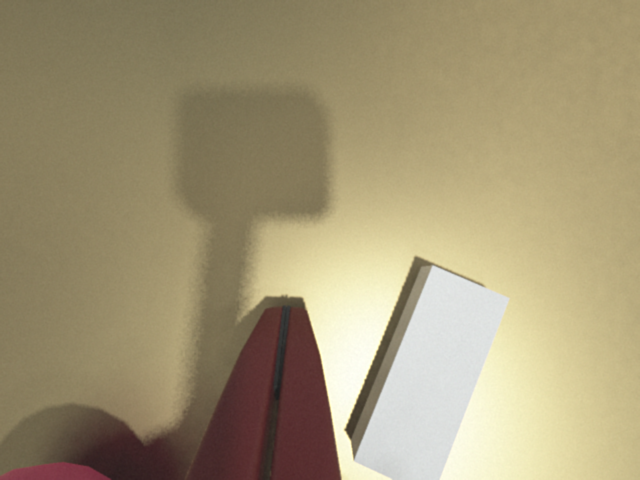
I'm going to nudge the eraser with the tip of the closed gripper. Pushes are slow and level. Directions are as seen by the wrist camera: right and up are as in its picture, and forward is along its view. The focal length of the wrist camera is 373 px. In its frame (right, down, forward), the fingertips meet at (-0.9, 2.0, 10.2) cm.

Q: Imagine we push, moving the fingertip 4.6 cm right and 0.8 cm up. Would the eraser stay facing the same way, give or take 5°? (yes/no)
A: no

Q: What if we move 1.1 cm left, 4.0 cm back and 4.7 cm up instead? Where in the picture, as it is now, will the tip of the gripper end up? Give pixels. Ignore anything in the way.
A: (199, 76)
